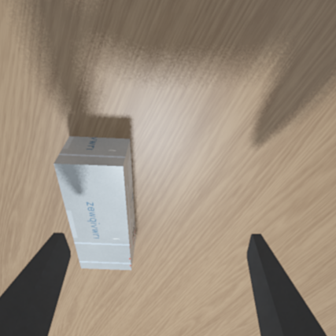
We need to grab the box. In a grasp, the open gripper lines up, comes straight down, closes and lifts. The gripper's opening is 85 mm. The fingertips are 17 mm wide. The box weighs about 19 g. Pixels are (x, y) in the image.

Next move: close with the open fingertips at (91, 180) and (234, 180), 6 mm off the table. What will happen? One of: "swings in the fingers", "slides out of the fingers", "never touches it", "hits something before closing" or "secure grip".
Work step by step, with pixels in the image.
Way in: a finger hits the box at (85, 210).
Answer: hits something before closing
